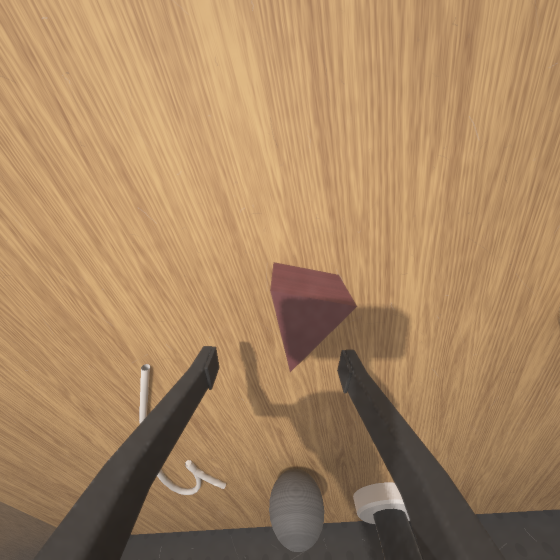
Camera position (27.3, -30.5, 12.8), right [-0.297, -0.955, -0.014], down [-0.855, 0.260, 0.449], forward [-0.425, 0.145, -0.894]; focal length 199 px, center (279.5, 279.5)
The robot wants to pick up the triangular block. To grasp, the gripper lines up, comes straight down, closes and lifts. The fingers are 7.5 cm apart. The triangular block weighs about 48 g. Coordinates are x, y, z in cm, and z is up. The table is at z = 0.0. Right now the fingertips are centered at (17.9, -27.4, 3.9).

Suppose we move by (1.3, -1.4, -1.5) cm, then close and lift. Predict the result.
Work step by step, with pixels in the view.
Open fingertips: (235, 320) and (351, 323)
Their height above the table: 2.4 cm
Way in: clear.
The fingers overlap it by 1.5 cm from their tips.
Width at the pads: 3.1 cm
Once gripped, the pads press on it about 20° from head-on.
Weight: about 48 g
Center of mass: (302, 307), 0.8 cm horizontally from the middle of where it's gripped
The pads can hold that.
Answer: It's held firmly, and lifts cleanly.
